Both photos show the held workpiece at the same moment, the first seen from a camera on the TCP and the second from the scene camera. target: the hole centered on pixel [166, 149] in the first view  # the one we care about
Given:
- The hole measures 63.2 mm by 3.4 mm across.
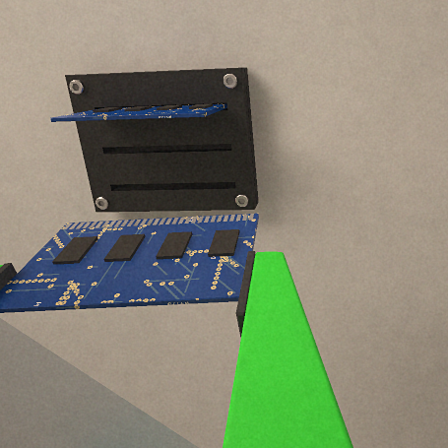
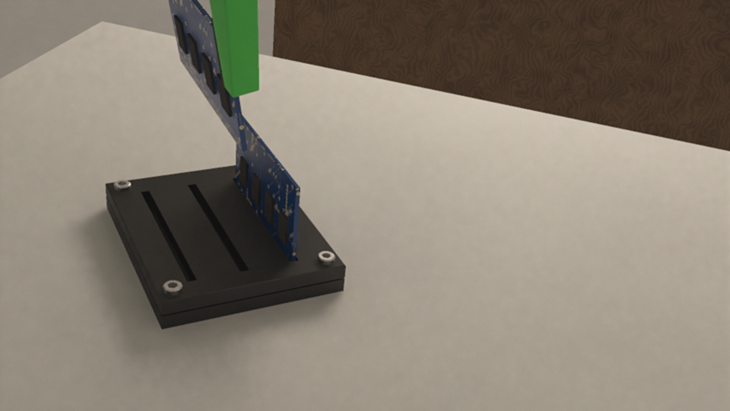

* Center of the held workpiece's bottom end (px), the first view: (163, 219)
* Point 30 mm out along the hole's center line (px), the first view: (135, 164)
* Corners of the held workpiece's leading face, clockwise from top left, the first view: (70, 222), (255, 213), (255, 217), (72, 226)
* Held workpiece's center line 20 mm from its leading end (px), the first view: (139, 260)
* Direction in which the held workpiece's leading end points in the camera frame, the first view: [-0.02, -0.47, 0.88]
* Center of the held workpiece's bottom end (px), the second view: (211, 102)
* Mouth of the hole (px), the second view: (216, 224)
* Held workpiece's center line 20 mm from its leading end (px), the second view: (201, 46)
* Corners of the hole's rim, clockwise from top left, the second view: (187, 185), (195, 183), (249, 270), (240, 271)
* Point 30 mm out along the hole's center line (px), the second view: (217, 154)
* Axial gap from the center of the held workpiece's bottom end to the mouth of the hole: 62.6 mm
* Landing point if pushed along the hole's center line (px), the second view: (210, 264)
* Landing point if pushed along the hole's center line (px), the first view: (218, 168)
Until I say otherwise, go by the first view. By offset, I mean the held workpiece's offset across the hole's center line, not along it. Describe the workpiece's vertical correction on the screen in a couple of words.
Move it up
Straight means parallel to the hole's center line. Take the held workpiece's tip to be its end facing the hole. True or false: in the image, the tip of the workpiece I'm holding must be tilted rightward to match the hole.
True
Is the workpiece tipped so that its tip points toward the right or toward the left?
Its tip points toward the left.
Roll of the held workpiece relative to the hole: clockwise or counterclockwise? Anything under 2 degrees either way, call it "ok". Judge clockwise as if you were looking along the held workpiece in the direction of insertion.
ok
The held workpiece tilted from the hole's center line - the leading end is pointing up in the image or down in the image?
Up
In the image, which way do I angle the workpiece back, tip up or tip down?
Tip down
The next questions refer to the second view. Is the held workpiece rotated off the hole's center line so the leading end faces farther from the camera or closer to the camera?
Farther
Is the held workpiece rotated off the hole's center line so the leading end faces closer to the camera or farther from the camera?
Farther
